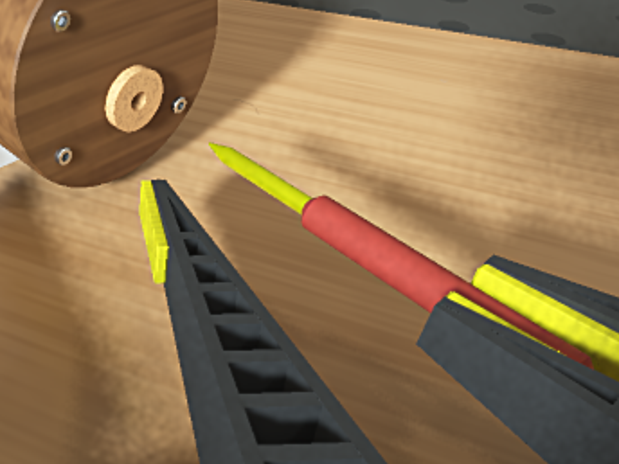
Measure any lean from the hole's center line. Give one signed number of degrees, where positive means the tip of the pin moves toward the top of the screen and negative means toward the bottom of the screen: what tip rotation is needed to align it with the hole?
-3
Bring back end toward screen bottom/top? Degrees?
Toward screen top, 3°
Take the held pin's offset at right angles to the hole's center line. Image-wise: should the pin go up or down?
Up
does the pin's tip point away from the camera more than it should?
yes
